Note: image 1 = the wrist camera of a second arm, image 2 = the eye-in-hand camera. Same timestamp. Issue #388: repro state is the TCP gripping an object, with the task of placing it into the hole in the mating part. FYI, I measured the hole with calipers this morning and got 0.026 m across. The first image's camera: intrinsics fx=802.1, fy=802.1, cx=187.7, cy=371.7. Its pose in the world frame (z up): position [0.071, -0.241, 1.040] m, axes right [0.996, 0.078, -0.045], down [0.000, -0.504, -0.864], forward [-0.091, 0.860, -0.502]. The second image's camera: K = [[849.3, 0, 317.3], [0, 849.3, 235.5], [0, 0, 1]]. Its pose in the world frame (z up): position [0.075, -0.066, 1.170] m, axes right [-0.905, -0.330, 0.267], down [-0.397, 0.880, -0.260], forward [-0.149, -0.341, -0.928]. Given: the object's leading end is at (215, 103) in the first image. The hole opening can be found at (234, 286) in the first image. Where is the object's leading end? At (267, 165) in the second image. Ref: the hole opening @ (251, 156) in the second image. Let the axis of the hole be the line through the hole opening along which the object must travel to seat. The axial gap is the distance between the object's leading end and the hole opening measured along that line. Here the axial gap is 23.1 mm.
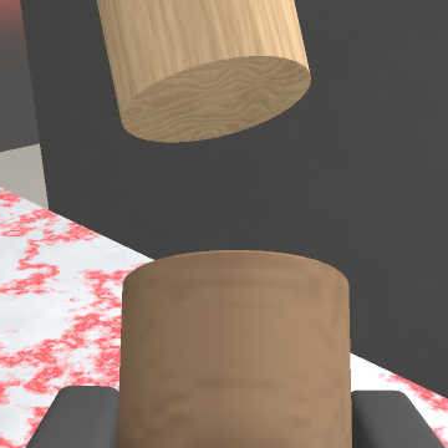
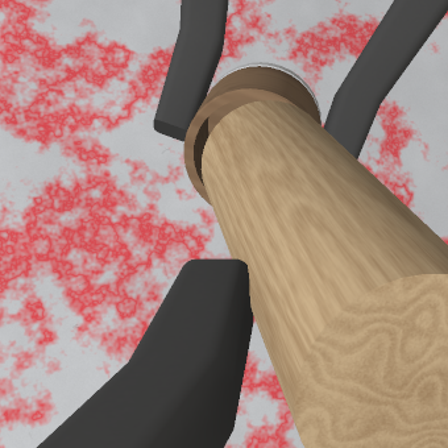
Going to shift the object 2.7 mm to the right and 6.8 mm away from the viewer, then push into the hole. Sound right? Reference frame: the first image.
No. Swing the object's back end 12° to the right and 7° away from the viewer, pivoting on its tip. Then make that move, and slide it straight in.

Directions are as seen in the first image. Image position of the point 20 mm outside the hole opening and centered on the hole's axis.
(235, 149)

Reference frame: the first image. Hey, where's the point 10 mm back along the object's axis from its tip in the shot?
(200, 32)

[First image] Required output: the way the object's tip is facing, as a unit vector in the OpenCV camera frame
[0.20, 0.98, -0.06]

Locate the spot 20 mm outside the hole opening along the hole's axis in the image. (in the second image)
(243, 185)

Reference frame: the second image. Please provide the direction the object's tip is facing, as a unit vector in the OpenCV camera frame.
[-0.23, -0.34, 0.91]

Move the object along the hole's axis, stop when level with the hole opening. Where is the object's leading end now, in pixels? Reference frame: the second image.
(274, 133)

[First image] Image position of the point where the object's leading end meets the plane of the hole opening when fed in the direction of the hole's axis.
(214, 270)
